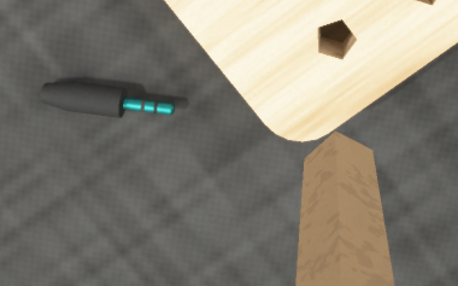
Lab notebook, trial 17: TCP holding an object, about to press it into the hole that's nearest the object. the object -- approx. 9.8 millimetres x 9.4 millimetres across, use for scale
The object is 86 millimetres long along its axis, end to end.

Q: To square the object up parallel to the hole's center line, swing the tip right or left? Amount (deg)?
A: right, 1°
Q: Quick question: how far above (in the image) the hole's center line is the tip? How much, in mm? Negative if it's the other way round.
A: -0.3
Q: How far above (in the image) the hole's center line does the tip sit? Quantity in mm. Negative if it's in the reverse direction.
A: -0.3
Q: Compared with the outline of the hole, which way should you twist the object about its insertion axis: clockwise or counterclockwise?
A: Twist it clockwise.
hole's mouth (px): (335, 39)
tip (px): (339, 163)
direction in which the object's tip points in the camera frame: [-0.04, -0.26, 0.96]
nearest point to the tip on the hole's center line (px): (330, 162)
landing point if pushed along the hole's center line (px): (341, 40)
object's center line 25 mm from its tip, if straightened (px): (338, 250)
